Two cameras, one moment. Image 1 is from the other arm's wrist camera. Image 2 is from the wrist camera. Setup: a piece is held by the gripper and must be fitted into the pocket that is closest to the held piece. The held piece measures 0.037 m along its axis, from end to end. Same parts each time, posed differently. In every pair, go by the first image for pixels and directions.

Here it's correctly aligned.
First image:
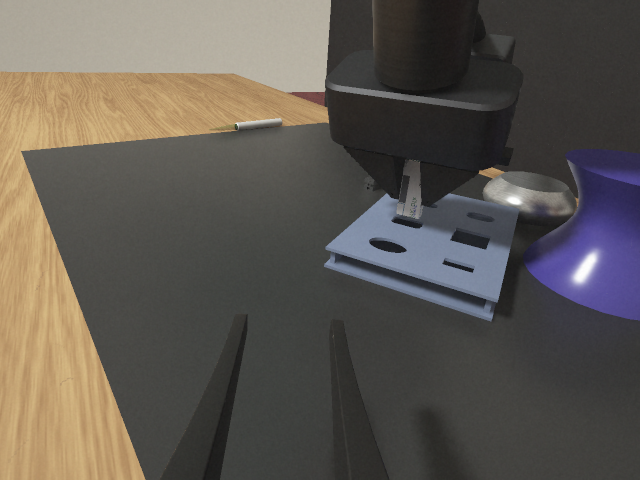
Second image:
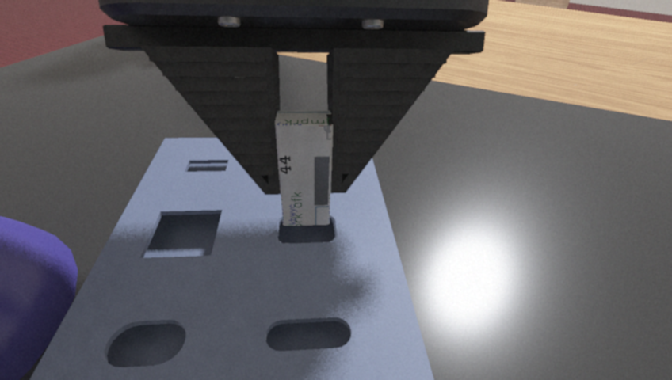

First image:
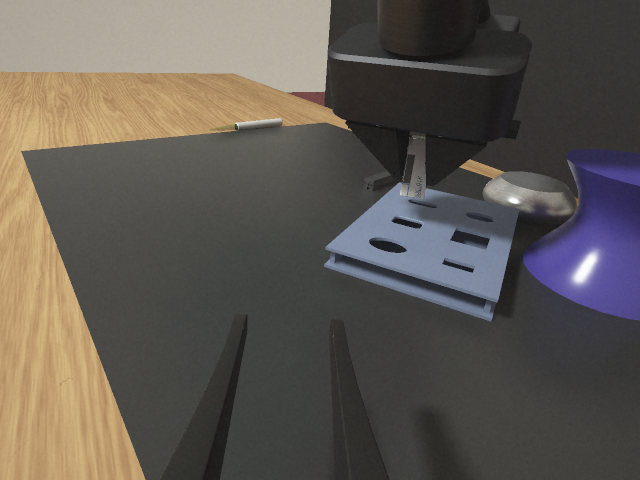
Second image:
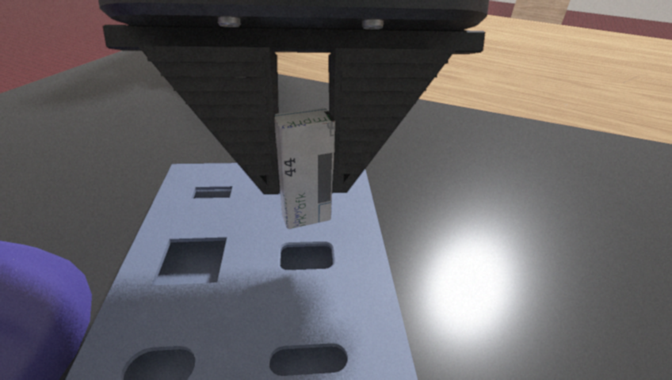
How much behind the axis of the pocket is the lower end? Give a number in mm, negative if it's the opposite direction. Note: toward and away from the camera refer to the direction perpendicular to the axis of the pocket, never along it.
0

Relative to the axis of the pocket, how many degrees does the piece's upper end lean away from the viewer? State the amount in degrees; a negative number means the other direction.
1

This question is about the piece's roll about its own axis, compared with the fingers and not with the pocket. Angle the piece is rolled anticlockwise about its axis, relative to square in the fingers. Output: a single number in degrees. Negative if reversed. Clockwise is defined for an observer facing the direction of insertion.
15
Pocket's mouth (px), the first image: (407, 221)
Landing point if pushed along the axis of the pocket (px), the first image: (407, 221)
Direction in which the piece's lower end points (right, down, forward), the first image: [-0.07, 0.89, 0.45]

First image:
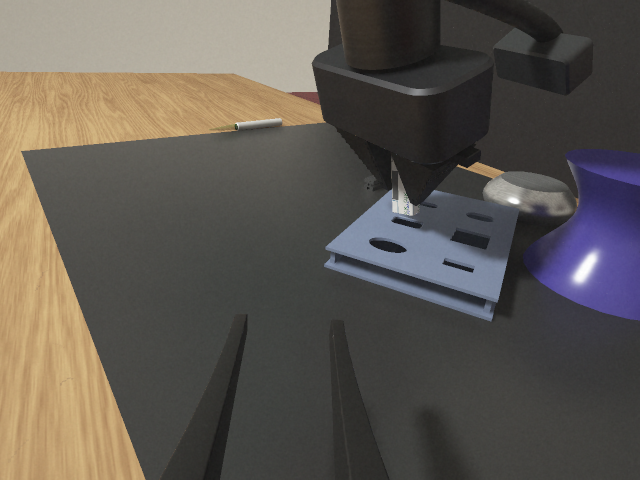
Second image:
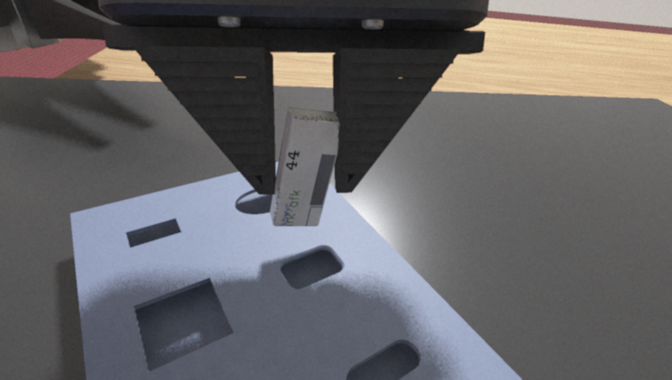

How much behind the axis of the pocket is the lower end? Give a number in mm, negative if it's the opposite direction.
-12

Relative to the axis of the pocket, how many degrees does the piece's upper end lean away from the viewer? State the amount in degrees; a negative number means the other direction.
2

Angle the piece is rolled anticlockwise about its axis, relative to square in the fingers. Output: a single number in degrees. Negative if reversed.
13
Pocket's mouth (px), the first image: (407, 221)
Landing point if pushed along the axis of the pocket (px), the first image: (403, 228)
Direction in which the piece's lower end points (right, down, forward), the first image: [0.09, 0.92, 0.39]
